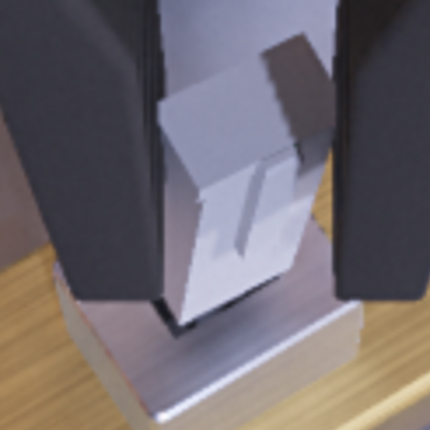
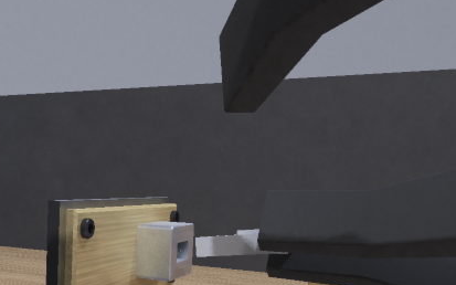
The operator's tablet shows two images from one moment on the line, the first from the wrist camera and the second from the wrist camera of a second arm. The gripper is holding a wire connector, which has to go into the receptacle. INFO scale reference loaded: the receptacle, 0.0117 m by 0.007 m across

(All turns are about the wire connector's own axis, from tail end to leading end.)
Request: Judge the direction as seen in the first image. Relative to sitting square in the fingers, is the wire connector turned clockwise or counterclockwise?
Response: Counterclockwise
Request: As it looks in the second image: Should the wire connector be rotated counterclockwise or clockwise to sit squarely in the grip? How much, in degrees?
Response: Clockwise, 30.1 deg
